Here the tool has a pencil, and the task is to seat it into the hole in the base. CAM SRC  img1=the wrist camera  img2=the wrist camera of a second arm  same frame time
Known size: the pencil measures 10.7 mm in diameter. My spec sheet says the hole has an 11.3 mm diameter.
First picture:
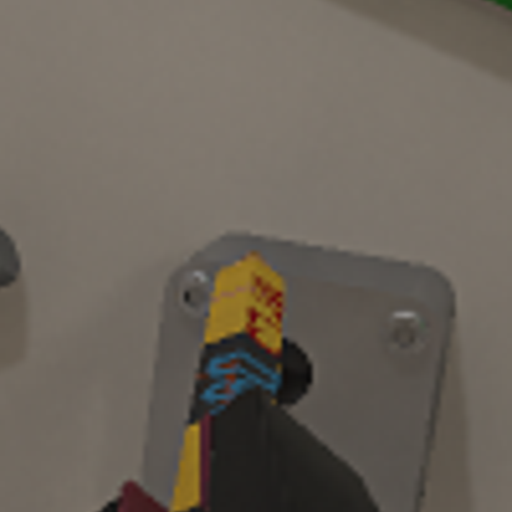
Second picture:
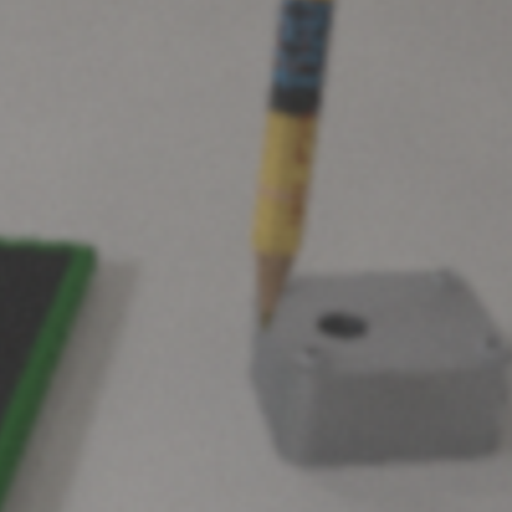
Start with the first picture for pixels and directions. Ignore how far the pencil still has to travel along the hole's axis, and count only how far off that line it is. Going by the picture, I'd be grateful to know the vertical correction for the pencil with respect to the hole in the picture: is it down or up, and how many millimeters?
Down, 18.9 mm
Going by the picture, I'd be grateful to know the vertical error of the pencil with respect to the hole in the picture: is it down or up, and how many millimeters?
Up, 18.9 mm
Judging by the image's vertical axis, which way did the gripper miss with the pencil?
Up
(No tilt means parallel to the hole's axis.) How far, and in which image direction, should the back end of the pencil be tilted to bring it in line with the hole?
9.7° to the left
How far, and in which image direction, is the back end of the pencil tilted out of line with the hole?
9.7° to the right
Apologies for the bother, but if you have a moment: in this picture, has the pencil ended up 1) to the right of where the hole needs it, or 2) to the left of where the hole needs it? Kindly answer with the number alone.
2
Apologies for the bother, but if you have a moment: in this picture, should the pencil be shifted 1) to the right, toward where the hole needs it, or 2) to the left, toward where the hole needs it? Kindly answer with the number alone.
1
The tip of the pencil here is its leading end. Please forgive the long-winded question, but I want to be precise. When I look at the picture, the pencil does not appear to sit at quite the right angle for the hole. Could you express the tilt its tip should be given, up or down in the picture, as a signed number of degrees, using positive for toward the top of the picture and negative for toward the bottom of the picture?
-7.2°
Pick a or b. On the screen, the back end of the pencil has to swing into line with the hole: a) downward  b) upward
b
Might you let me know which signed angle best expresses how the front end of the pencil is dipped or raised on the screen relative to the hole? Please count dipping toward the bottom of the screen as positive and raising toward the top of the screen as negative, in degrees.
-7.2°
